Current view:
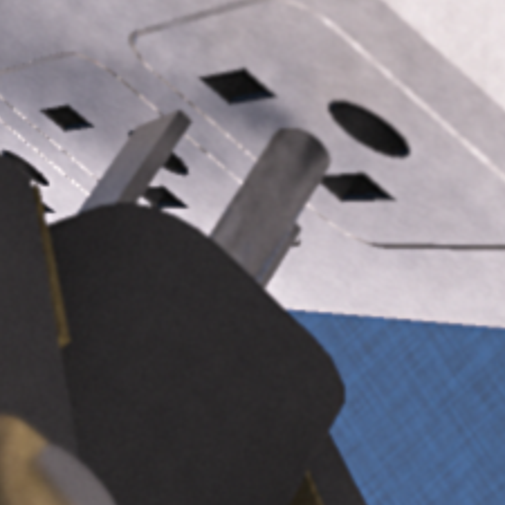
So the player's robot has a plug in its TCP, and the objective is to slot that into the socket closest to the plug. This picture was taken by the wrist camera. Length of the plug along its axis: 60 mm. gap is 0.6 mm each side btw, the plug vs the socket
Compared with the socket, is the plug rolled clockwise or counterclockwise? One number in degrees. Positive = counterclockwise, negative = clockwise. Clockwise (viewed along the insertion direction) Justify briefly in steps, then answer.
Across its tip, its midline runs from (195, 99) to (319, 221)
Matched to the socket, that would run from (194, 100) to (320, 221)
So it's rolled about 1° clockwise
=> -1
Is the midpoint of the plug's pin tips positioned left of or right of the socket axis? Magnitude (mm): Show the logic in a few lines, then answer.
Tip at (258, 161), socket at (327, 133)
Gap along the axis ≈ 3.5 mm
Pushed straight in, it lands at (282, 126)
Its miss has a component of 42.0 px left
Scale that way ≈ 13.15 px/mm
Offset = 42.0 / 13.15 = 3.2 mm
=> Left, 3.2 mm
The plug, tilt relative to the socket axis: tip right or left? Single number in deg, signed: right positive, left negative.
-2
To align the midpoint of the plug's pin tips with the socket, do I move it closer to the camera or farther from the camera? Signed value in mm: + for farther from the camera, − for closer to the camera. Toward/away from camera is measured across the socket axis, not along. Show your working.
Tip at (258, 161), socket at (327, 133)
Gap along the axis ≈ 3.5 mm
Pushed straight in, it lands at (282, 126)
Its miss has a component of 19.1 px farther from the camera
Scale that way ≈ 4.44 px/mm
Offset = 19.1 / 4.44 = 4.3 mm
=> -4.3
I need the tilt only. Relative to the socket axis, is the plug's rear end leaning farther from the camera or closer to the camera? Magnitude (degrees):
Closer, 14°
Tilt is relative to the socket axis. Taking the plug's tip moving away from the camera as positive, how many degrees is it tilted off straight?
14°
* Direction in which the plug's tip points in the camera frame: [0.56, -0.68, 0.49]
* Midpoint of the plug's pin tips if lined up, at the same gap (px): (303, 169)
